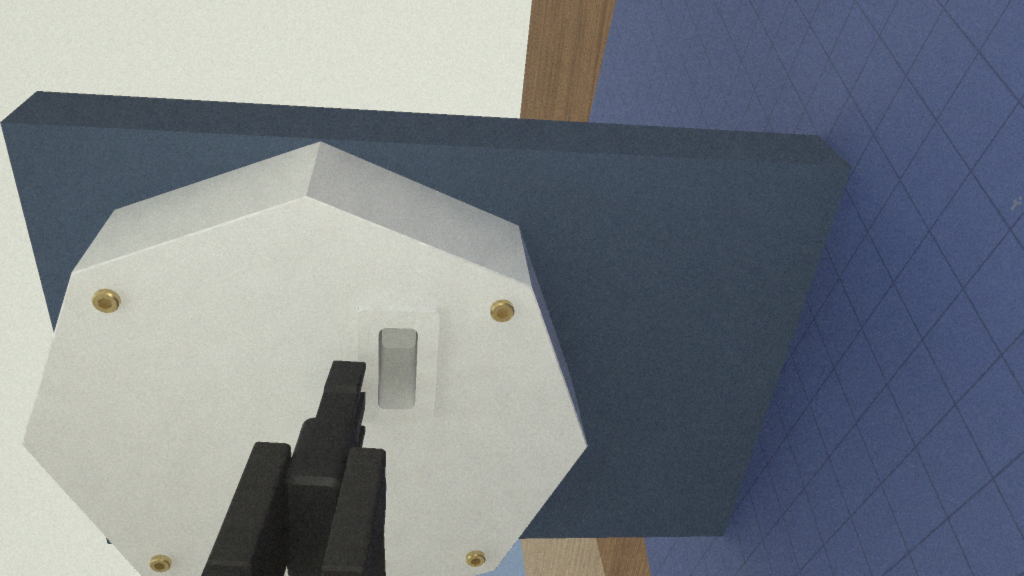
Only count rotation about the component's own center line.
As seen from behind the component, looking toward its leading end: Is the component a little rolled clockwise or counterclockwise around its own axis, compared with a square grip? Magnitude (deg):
0 deg
